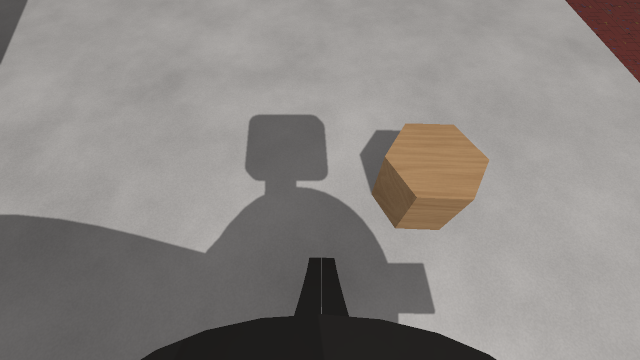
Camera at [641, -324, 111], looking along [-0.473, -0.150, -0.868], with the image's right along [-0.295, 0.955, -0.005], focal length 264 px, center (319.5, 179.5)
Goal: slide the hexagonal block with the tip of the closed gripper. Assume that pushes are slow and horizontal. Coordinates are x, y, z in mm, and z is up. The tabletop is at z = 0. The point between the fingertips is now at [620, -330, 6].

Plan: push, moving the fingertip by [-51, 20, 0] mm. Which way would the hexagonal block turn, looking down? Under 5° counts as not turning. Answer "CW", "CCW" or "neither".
CW
